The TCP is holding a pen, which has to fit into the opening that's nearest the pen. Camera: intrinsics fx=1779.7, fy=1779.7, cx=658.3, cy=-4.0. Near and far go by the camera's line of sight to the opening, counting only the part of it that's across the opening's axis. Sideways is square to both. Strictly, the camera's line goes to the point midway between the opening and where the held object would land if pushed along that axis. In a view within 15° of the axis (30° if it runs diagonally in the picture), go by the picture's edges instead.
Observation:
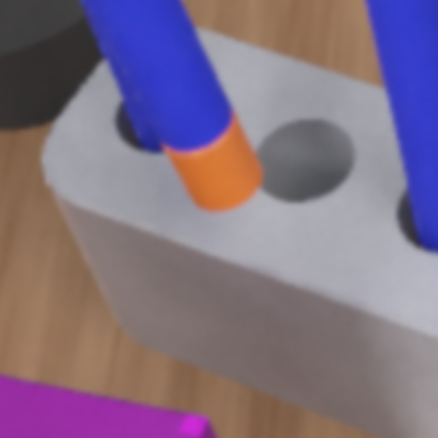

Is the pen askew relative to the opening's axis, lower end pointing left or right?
right

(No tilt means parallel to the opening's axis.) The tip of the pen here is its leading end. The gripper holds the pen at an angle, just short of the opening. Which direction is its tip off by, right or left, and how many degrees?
Right, 5 degrees

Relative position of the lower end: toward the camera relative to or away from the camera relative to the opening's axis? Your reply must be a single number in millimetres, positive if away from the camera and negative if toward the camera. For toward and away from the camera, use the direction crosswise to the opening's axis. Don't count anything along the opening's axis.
-12.0

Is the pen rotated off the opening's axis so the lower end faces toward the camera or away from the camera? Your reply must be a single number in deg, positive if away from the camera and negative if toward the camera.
-6

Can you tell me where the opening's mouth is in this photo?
(304, 160)

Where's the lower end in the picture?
(228, 186)

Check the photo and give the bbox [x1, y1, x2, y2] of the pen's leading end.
[198, 162, 257, 210]

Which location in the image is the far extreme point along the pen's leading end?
(222, 164)

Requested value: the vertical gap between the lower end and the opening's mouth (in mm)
15.8

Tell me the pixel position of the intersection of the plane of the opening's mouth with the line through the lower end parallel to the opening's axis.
(249, 245)
